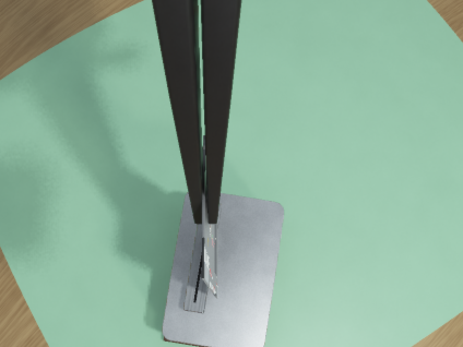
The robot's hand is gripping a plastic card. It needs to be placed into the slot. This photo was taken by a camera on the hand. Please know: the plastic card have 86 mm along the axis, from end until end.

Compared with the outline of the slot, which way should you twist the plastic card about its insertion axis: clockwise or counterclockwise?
Twist it clockwise.
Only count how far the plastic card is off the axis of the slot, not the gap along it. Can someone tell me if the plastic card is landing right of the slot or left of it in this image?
It's landing right of it.
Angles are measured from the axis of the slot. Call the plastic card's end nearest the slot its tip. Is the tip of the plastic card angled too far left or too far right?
Too far right
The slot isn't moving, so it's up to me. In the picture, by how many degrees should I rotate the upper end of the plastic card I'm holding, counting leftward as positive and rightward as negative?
-3°
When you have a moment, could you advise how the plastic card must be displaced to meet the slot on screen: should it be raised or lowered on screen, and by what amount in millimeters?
Lowered, 2 mm
